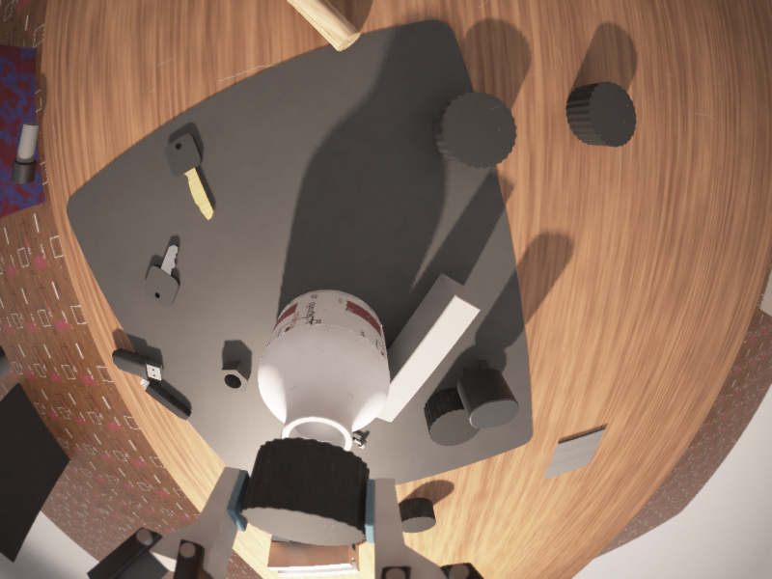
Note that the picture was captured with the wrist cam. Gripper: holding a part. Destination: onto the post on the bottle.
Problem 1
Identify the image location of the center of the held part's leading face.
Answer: (312, 466)
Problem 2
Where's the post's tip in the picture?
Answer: (317, 441)
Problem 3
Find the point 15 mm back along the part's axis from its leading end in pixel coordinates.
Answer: (305, 506)
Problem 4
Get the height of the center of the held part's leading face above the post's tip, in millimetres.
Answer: 27.1
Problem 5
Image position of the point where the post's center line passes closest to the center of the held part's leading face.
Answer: (312, 493)
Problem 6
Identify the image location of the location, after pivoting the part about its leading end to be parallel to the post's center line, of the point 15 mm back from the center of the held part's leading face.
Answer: (309, 504)
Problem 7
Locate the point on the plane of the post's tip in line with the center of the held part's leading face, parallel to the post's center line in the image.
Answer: (318, 412)
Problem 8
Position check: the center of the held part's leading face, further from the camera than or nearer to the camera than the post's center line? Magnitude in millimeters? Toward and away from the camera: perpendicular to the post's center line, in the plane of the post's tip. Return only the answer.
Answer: 17.8 mm nearer
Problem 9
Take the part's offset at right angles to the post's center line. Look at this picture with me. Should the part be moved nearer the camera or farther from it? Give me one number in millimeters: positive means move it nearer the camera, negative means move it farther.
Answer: -17.8 mm
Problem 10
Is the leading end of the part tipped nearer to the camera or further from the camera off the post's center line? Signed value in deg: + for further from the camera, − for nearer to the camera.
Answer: -10
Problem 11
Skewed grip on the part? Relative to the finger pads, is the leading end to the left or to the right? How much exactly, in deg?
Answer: 3 degrees right
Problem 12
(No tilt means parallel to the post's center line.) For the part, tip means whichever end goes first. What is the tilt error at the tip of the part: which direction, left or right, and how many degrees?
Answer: Right, 4°
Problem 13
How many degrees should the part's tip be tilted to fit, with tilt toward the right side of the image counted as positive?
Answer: -4°
